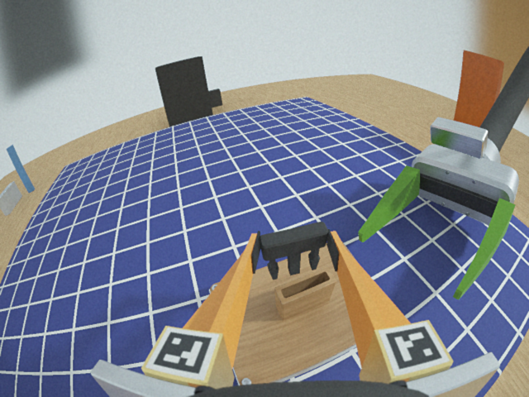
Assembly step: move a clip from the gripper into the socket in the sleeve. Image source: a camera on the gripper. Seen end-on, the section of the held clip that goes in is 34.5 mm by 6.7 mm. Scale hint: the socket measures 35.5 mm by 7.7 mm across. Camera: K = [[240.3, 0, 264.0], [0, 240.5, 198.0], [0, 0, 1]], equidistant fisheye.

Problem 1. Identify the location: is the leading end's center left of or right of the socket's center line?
left

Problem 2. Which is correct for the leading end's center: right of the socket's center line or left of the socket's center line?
left

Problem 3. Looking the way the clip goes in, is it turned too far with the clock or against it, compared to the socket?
With it

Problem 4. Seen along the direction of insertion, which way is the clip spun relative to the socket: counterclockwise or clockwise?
It's spun clockwise.

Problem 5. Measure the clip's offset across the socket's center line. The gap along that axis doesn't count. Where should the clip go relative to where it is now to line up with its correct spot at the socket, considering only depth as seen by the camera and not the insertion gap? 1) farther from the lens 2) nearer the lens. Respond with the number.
2

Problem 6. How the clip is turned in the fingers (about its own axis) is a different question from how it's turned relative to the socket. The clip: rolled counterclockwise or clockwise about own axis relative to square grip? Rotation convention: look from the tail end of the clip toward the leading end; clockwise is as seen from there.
counterclockwise

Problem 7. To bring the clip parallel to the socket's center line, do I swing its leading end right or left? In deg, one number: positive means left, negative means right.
+1

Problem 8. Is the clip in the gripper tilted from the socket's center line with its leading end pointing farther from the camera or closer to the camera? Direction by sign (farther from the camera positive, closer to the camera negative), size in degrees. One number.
+3

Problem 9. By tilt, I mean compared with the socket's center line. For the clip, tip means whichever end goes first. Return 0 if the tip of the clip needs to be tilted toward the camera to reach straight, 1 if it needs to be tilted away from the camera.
0
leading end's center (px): (293, 270)
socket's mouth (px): (306, 284)
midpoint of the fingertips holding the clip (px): (293, 238)
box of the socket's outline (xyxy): [280, 271, 330, 298]
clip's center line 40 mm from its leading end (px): (294, 236)
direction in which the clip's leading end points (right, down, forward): [0.09, 0.72, 0.69]
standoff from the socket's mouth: 6.6 mm
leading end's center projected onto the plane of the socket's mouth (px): (293, 275)
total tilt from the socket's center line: 3 degrees
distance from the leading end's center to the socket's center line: 11.5 mm
